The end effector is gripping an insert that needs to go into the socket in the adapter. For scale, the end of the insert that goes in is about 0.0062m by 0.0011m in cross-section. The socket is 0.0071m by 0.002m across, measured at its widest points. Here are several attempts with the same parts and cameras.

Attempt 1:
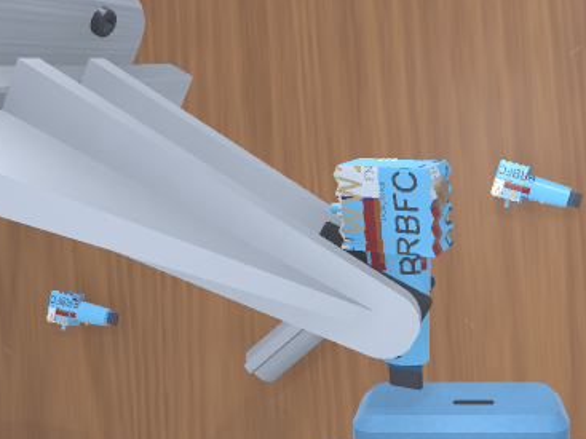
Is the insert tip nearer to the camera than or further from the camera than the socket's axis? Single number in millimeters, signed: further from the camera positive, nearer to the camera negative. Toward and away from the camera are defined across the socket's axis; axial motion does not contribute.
-1
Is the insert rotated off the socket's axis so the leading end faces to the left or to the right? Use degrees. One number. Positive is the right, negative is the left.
2
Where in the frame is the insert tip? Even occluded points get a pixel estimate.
[406, 386]
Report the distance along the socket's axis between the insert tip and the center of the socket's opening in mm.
3 mm

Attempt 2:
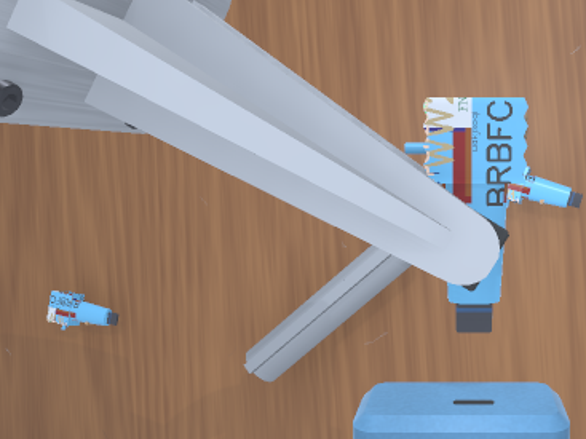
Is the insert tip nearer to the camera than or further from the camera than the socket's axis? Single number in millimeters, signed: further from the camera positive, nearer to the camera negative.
0
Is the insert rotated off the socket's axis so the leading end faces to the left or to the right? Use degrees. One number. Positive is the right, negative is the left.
0
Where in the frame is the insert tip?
[474, 331]
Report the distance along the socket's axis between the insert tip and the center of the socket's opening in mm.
13 mm

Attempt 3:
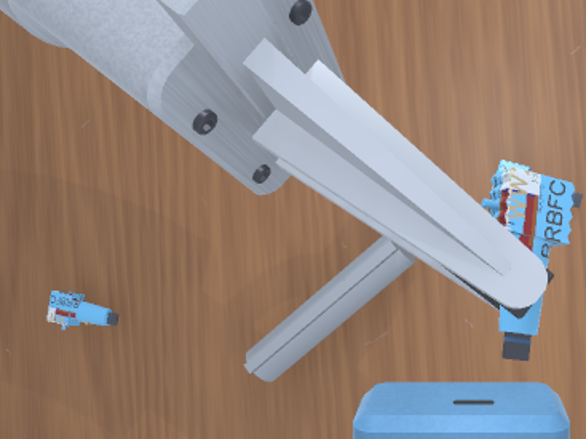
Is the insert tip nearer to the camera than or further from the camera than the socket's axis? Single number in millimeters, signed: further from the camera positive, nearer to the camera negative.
19
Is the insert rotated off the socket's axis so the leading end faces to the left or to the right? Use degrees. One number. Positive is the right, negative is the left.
-5
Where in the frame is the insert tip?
[515, 359]
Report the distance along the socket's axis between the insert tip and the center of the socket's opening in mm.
2 mm
